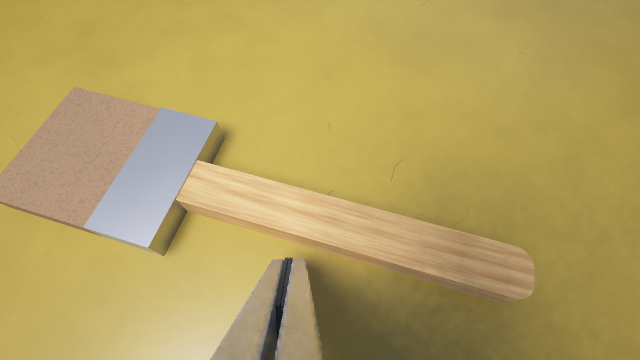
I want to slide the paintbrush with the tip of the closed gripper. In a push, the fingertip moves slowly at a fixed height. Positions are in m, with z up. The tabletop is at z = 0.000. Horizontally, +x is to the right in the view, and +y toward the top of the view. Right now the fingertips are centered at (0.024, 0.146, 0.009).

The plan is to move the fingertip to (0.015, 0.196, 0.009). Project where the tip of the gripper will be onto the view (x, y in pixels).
(272, 150)

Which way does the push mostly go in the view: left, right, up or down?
up

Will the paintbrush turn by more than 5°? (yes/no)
yes

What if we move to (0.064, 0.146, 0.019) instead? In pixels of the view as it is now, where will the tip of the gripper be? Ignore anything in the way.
(412, 268)

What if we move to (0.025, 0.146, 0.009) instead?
(291, 273)

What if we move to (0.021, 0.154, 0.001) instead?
(285, 256)
